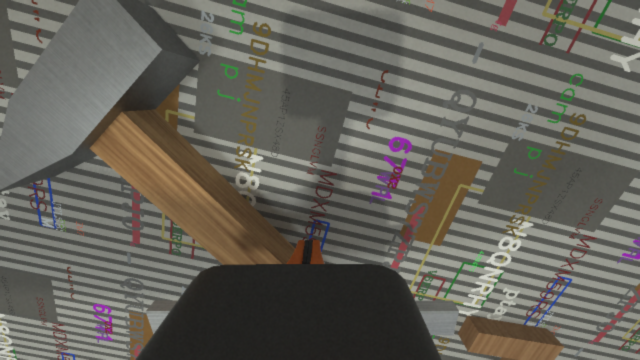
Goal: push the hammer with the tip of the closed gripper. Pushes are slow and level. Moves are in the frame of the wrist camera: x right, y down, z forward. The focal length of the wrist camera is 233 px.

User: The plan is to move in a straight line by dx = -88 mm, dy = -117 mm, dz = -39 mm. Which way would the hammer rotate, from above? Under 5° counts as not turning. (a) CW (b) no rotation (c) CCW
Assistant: c

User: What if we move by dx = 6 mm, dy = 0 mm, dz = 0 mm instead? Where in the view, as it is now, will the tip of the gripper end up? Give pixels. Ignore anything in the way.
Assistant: [318, 243]

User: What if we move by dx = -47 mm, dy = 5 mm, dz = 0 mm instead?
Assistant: [231, 251]

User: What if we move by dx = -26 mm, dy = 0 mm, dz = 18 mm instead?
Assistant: [271, 236]

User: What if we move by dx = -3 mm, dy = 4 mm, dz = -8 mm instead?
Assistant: [303, 253]
